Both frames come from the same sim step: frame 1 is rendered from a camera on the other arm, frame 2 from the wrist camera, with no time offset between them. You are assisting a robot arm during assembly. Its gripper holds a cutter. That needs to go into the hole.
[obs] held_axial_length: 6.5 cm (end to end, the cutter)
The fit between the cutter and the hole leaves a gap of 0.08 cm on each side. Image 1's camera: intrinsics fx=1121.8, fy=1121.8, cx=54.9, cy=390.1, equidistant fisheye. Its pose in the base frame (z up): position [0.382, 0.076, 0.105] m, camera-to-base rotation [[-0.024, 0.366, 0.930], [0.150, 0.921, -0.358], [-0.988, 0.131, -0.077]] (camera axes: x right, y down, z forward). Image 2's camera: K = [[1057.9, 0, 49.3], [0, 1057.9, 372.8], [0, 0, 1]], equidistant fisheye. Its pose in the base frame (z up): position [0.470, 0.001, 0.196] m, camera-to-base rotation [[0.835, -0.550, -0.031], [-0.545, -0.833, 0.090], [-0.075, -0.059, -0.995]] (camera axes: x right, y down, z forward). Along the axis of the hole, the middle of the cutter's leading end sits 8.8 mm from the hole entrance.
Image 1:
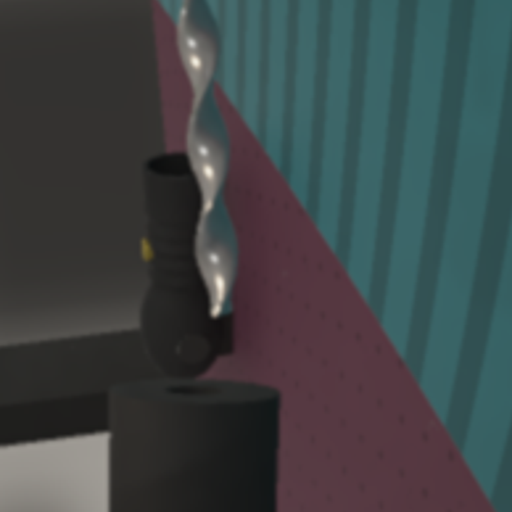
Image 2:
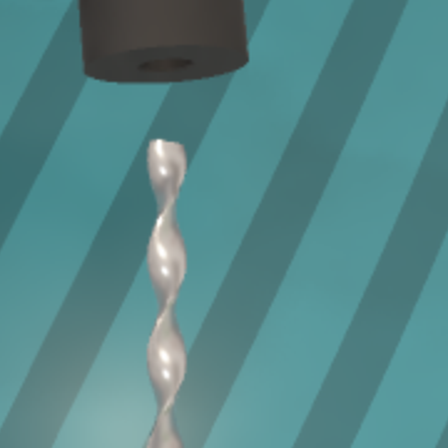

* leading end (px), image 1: (221, 311)
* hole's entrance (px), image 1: (195, 390)
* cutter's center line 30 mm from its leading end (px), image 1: (199, 39)
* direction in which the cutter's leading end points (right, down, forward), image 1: [0.10, 0.97, 0.22]
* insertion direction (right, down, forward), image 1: [0.00, 0.99, 0.14]
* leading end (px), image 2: (167, 143)
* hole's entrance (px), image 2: (166, 65)
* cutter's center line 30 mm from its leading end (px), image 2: (166, 401)
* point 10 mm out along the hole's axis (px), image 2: (172, 150)
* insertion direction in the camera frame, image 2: [-0.06, -1.00, -0.06]
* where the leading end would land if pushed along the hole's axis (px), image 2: (161, 71)
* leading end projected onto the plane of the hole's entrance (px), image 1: (220, 390)

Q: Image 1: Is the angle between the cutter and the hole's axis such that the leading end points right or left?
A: right

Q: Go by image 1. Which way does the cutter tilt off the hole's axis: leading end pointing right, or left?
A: right

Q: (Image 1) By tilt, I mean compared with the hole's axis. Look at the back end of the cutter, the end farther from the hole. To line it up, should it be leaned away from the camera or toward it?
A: Away

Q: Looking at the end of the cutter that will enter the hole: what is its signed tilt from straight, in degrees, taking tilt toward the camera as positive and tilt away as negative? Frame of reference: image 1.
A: -5°

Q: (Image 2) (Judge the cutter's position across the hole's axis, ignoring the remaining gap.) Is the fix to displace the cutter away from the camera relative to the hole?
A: No

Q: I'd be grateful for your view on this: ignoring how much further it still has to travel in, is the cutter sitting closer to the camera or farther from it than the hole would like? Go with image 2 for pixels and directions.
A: farther
